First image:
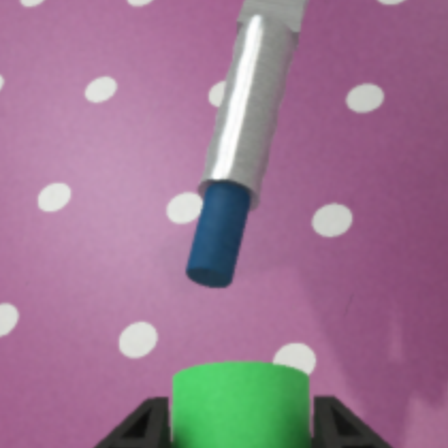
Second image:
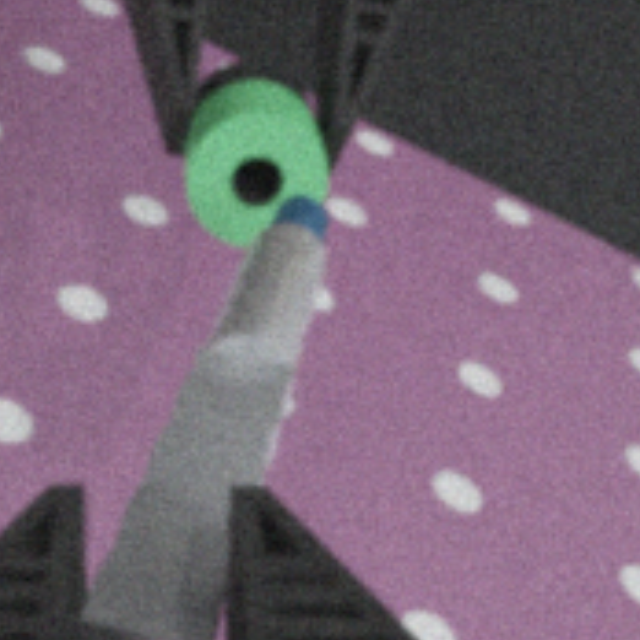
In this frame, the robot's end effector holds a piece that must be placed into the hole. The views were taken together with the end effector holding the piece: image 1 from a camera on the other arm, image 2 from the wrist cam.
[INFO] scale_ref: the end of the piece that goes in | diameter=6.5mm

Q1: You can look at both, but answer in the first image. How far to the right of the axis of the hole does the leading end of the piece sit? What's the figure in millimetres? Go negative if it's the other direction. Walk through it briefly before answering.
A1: Tip at (208, 278), hole at (240, 380)
Gap along the axis ≈ 13.9 mm
Pushed straight in, it lands at (208, 378)
Its miss has a component of 32.7 px to the left
Scale that way ≈ 7.67 px/mm
Offset = 32.7 / 7.67 = 4.3 mm
Final answer: -4.3
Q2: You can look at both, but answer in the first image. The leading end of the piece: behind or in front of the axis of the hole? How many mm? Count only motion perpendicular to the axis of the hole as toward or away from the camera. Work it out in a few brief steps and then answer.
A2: The first image: tip at (208, 278), hole at (240, 380)
The second image: tip at (301, 219), hole at (257, 182)
Let g be the gap along the axis, d the offset away from the first image's camera, and s the offset to the right in the first image
s ≈ -4.3 mm
In the first image it looks 13.7 mm out along the axis: 0.97 g - 0.25 d - 0.01 s = 13.7
In the second image it looks 5.3 mm out along the axis: 0.35 g + 0.89 d - 0.28 s = 5.3
Solving: g = 13.9 mm, d = -0.8 mm
Final answer: in front, 0.8 mm
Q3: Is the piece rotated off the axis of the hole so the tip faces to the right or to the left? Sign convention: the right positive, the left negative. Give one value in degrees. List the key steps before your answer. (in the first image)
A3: Tip at (208, 278)
30 mm back along its center line: (254, 91)
If it were straight, that would be at (208, 83)
The difference has a component of 45.7 px to the right
At about 6.94 px/mm, that's 45.7 / 6.94 = 6.6 mm
Its rear end leans asin(6.6 / 30) = 13° that way, so its tip points to the left
Final answer: -13
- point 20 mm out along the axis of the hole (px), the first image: (239, 239)
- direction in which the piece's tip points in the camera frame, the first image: [-0.21, 0.94, -0.27]
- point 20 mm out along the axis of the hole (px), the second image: (267, 243)
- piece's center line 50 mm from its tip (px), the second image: (223, 429)
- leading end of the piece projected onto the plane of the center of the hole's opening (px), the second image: (291, 178)
